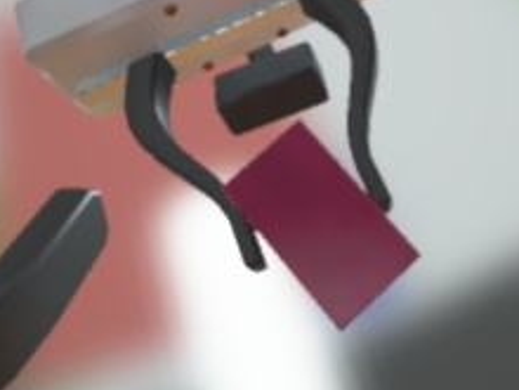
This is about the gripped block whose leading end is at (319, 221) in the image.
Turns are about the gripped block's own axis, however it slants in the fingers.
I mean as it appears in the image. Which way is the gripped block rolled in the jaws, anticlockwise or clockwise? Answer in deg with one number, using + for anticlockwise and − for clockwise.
17.2

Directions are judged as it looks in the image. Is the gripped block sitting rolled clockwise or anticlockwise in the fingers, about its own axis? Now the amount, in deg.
17.2 degrees anticlockwise

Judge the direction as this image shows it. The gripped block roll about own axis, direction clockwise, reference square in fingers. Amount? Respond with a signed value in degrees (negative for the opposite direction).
-17.2
